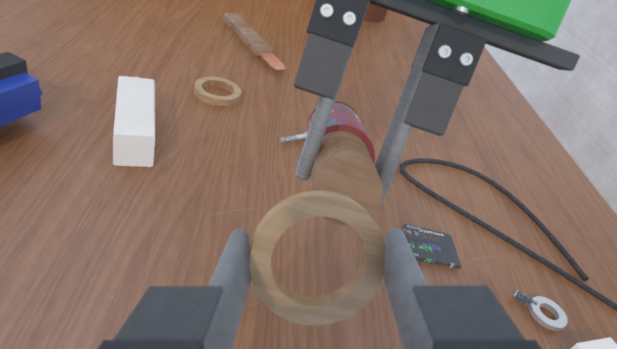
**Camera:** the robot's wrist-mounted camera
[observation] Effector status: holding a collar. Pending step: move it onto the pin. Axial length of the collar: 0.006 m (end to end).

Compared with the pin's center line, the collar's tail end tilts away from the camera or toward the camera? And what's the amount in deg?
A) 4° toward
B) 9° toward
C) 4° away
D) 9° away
A
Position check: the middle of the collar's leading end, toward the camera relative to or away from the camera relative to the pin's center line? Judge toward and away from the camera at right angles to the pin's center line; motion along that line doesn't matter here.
away
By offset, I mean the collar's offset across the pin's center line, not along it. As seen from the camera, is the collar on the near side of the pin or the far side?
far
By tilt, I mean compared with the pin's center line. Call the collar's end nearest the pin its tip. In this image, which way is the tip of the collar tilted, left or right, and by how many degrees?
Left, 8 degrees
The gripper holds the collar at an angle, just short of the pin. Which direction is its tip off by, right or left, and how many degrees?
Left, 8 degrees
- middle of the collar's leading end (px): (316, 254)
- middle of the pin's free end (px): (346, 192)
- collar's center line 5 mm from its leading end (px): (318, 260)
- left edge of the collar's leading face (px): (250, 263)
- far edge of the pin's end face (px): (349, 225)
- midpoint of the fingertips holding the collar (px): (317, 257)
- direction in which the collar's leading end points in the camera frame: [-0.11, -0.21, 0.97]
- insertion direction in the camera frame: [0.02, -0.29, 0.96]
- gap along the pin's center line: 29 mm
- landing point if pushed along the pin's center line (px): (316, 216)
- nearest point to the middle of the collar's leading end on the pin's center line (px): (353, 226)
